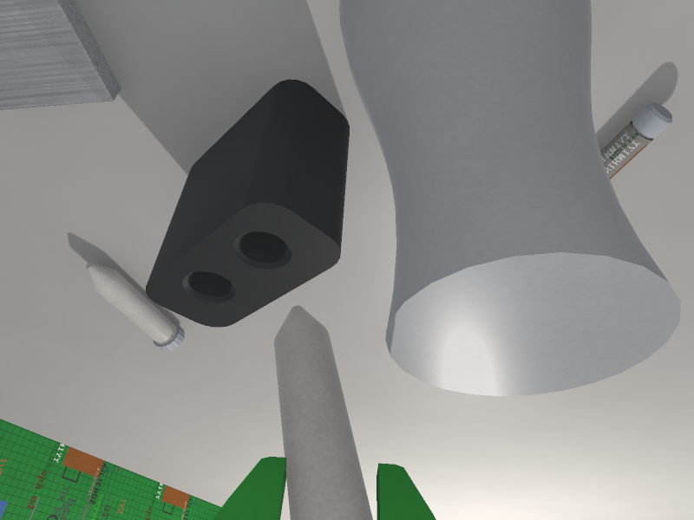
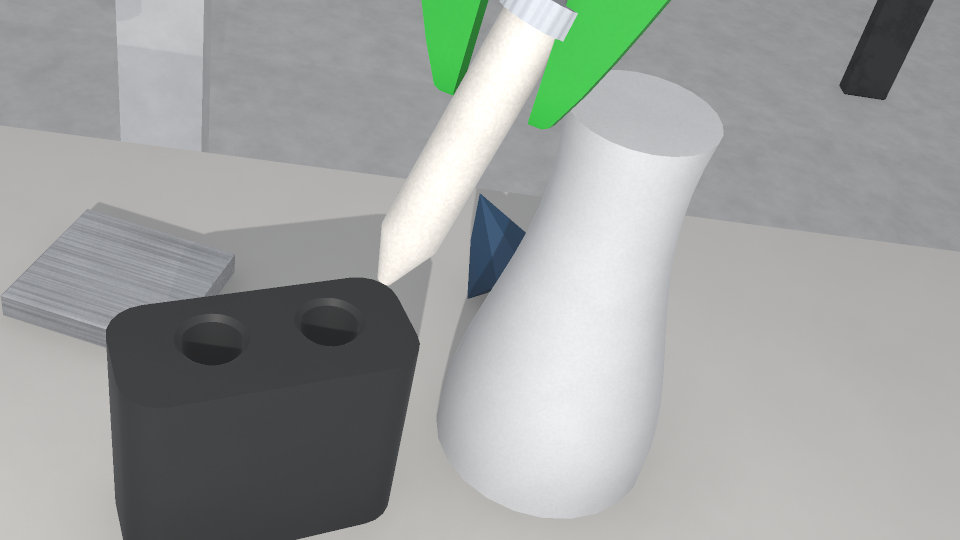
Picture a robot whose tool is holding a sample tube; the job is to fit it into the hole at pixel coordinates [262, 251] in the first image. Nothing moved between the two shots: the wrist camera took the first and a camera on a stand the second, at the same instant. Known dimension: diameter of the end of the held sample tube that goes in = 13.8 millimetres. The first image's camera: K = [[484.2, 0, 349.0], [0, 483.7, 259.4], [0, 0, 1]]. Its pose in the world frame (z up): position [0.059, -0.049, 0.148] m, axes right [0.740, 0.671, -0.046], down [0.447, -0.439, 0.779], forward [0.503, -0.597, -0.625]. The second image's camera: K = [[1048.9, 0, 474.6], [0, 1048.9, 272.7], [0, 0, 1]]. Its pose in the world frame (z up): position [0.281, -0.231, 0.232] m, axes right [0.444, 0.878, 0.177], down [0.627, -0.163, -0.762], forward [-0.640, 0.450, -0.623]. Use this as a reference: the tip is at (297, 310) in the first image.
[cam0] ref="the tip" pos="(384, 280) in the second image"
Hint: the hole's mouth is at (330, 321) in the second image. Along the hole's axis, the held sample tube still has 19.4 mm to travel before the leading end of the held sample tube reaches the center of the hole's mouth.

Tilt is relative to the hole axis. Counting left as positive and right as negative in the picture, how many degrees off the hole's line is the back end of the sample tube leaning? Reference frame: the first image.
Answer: -9°
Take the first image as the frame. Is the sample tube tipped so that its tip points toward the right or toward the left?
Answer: Its tip points toward the left.
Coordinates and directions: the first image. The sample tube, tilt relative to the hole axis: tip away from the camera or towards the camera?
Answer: Away
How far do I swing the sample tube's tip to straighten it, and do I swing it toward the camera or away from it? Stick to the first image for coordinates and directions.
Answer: 21°, toward the camera
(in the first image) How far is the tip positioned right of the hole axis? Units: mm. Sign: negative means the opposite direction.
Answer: 12.2
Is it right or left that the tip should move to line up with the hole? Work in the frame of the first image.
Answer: Left
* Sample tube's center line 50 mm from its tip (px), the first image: (324, 479)
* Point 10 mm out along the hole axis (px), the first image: (257, 278)
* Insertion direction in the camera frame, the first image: [0.05, -0.78, 0.63]
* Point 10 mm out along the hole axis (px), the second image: (333, 290)
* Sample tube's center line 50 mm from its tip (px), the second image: (492, 93)
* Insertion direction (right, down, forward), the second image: [-0.18, 0.76, 0.62]
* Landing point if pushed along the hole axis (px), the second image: (374, 342)
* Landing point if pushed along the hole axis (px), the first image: (304, 254)
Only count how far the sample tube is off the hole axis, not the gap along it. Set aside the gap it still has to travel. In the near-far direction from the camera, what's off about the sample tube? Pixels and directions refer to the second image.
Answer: It's too near the camera.
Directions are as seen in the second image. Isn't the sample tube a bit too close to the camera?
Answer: Yes
